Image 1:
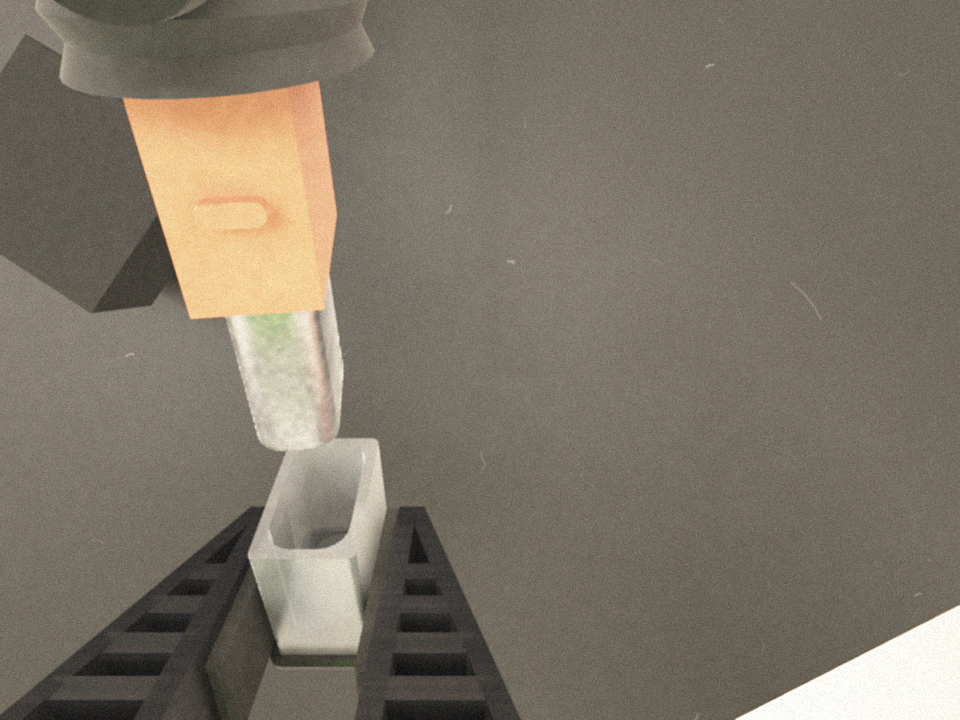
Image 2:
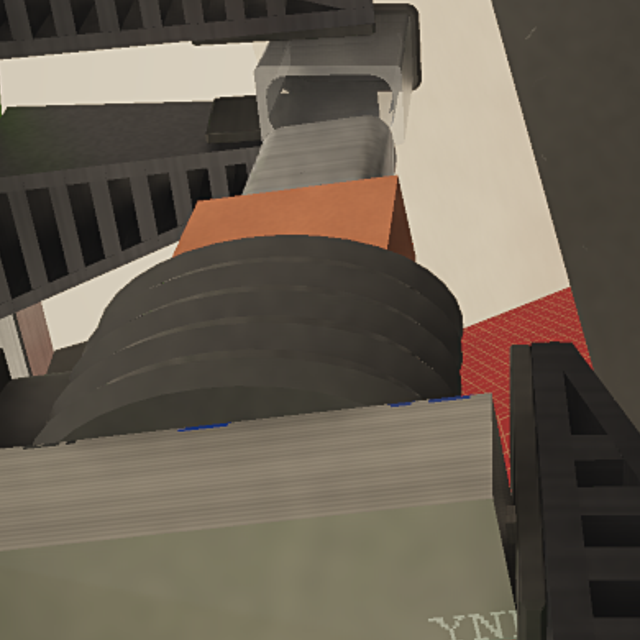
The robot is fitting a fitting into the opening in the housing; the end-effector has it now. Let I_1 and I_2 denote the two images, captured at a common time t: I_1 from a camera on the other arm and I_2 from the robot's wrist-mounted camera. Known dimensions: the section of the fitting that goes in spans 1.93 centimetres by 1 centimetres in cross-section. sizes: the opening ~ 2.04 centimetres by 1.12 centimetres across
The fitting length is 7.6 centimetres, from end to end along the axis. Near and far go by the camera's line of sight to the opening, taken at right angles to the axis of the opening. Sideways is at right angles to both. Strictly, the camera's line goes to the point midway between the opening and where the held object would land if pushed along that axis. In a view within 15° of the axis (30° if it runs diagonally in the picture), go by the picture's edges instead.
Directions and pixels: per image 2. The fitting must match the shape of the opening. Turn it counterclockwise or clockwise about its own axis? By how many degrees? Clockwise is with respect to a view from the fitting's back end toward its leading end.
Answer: clockwise, 8 degrees
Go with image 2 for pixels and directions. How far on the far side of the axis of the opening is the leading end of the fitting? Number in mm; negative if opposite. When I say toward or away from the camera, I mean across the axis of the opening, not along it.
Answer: -0.9
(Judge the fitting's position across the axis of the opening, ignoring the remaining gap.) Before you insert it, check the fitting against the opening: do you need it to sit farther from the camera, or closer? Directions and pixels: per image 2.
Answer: Farther
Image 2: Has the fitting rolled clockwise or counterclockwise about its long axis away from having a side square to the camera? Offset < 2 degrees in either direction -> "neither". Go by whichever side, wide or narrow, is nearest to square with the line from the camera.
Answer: counterclockwise
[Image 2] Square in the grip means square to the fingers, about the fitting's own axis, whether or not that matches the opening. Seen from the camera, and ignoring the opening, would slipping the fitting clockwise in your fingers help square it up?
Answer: Yes
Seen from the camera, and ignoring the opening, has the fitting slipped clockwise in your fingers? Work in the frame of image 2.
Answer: No
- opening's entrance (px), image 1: (319, 492)
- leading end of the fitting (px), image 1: (305, 403)
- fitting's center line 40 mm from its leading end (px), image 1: (240, 86)
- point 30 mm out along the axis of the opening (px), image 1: (282, 314)
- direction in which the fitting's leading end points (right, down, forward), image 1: [0.00, 0.83, 0.56]
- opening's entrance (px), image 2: (330, 106)
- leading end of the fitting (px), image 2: (331, 149)
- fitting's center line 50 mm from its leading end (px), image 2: (266, 382)
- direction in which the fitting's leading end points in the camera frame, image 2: [0.01, -0.45, 0.89]
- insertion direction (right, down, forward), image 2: [0.01, -0.45, 0.89]
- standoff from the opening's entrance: 14.8 mm
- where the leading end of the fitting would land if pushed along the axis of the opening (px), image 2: (343, 105)
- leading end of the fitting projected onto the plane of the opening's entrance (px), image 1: (320, 481)
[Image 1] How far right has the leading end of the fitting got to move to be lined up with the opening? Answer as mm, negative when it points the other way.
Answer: -0.5
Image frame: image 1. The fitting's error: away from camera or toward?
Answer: Away from the camera.
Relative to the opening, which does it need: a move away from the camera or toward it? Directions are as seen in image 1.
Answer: toward
